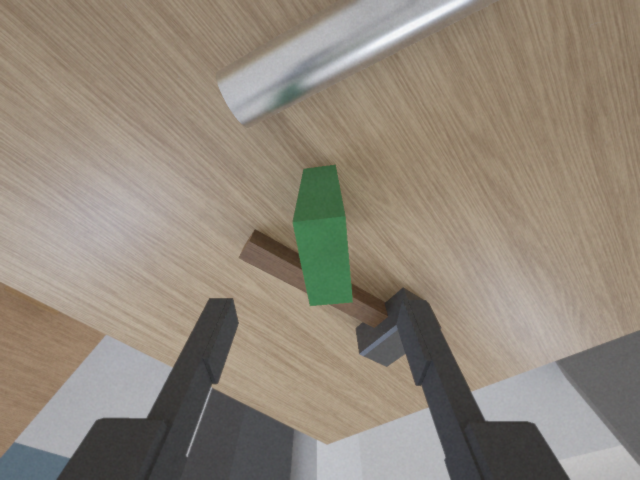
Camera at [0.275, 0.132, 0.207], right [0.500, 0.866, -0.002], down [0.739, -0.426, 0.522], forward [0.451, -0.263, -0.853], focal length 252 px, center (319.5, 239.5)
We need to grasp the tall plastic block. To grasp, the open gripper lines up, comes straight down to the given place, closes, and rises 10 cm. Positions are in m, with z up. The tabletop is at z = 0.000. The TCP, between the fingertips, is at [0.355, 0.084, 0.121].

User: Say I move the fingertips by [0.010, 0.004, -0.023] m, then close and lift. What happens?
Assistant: The fingers miss it, and close on air.

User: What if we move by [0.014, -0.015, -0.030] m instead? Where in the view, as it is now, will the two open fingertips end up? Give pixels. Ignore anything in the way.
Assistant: [245, 296] and [371, 298]

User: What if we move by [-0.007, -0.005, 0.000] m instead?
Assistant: [219, 305] and [384, 306]
